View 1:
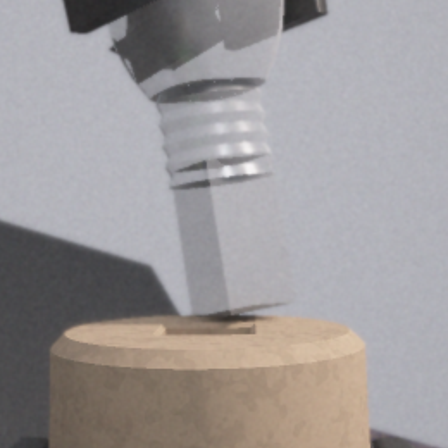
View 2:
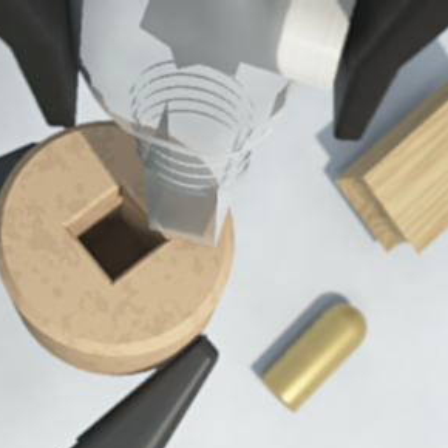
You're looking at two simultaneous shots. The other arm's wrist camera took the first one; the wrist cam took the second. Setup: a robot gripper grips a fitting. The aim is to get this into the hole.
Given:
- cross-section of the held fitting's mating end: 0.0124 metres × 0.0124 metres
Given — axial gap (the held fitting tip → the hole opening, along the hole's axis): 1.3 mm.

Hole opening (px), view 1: (206,328)
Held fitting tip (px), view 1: (243,309)
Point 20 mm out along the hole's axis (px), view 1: (203,189)
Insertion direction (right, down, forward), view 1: [0.02, 0.99, -0.16]
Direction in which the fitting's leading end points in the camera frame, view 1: [0.16, 0.97, -0.19]
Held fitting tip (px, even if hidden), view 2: (192,209)
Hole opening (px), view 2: (117,231)
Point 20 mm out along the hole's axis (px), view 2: (116,196)
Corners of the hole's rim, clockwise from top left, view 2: (66,225), (122,183), (167,238), (112,280)
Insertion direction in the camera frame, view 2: [-0.13, 0.07, 0.99]
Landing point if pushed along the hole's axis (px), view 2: (191,211)
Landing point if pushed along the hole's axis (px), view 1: (244,318)

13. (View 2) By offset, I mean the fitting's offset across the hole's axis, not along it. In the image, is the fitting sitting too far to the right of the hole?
Yes

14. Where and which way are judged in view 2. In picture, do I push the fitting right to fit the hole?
No

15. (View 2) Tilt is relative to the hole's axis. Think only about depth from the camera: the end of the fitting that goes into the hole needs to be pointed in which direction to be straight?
Away from the camera

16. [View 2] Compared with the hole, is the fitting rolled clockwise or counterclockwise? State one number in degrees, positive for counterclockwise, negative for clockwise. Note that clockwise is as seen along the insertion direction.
33

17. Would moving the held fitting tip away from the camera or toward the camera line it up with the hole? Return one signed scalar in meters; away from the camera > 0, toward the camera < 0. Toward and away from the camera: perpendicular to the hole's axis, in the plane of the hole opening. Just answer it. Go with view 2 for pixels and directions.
-0.0056

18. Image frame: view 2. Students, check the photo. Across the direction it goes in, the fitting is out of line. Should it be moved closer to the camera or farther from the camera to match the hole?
Closer

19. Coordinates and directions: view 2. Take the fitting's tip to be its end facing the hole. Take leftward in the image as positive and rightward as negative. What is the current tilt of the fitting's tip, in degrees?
-5°

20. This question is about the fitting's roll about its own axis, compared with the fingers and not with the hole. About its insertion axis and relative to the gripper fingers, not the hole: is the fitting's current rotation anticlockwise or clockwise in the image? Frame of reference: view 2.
clockwise

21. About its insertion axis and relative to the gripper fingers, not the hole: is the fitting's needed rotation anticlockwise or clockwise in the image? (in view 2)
anticlockwise

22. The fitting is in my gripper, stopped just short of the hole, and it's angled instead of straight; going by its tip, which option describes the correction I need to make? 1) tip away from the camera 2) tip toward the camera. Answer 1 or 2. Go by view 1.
1

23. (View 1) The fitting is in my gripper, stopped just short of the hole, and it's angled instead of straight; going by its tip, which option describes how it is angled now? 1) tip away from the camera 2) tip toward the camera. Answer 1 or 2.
2

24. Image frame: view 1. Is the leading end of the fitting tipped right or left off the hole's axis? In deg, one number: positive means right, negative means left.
8
